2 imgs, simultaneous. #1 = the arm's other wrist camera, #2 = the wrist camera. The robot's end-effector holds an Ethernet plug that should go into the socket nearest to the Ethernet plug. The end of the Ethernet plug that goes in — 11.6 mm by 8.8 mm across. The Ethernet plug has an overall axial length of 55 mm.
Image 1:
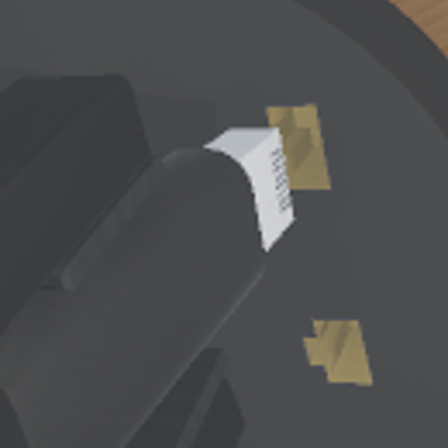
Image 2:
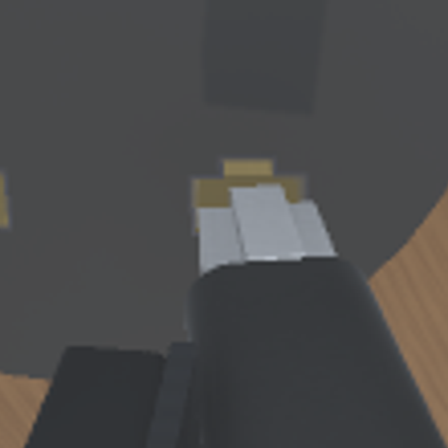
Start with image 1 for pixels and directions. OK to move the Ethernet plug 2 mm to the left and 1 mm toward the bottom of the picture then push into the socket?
Not yet. That move goes the wrong way. Swing the Ethernet plug's rear end 6 deg toward the bottom of the picture, pivoting on its tip. Move the Ethernet plug 2 mm to the right and 1 mm toward the bottom of the picture. Then guide it straight in.
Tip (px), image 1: (262, 174)
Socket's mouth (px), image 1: (298, 148)
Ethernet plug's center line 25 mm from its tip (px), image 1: (171, 256)
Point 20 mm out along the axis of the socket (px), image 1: (246, 218)
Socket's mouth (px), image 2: (248, 205)
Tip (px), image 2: (256, 232)
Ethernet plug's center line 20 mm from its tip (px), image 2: (286, 340)
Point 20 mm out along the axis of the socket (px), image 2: (252, 301)
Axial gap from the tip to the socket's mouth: 9 mm
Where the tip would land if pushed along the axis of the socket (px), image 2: (254, 191)
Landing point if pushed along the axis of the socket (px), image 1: (285, 144)
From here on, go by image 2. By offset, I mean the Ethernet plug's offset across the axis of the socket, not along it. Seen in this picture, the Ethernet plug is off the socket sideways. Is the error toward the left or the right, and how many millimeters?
Toward the right, 1 mm
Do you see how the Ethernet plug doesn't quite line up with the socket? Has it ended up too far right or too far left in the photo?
It's ended up too far right.
